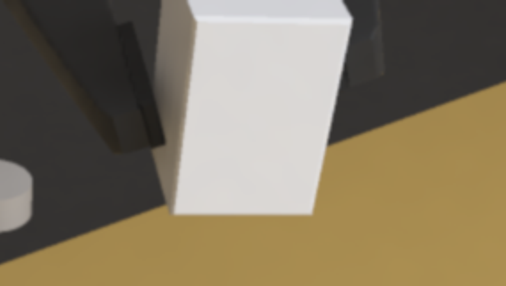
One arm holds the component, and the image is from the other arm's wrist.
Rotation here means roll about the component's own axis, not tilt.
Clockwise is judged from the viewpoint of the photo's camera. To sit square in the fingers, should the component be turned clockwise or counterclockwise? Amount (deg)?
Counterclockwise, 19°
